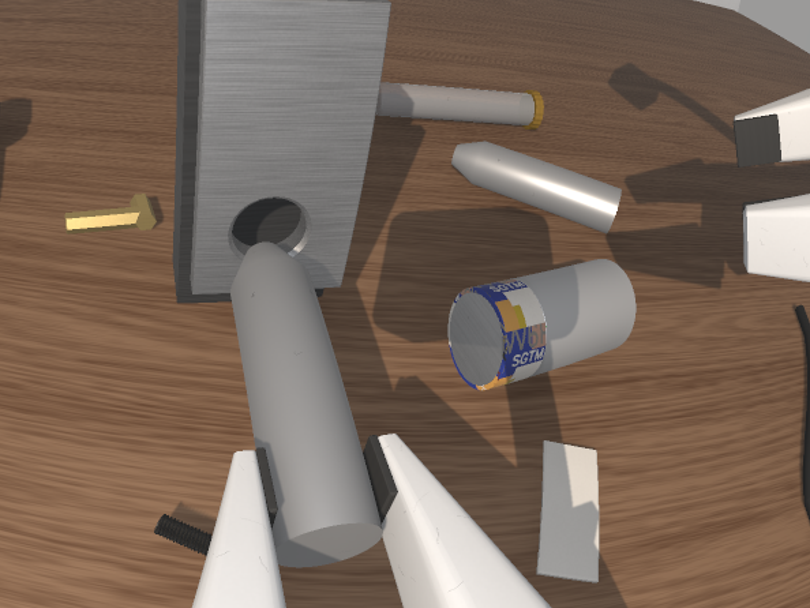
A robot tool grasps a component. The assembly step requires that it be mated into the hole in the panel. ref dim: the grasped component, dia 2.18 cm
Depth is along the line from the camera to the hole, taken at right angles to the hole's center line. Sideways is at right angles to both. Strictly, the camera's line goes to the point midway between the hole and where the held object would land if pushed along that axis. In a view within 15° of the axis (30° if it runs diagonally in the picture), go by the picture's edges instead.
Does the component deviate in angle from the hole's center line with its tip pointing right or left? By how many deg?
Right, 2°

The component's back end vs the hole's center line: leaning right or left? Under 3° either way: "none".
none
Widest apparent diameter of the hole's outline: 76 px
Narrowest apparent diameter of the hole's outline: 60 px
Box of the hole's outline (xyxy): [232, 200, 307, 262]
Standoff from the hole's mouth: 6.8 mm
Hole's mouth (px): x=270, y=232

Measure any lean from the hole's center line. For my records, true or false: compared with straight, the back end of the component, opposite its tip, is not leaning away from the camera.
False
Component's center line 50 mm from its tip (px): x=297, y=401

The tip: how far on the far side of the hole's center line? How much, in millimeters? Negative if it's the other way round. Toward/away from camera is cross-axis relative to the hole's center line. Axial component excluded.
1.7
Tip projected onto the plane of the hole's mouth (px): x=258, y=241
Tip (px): x=263, y=255
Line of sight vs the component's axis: 43°
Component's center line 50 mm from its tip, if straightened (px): x=301, y=392
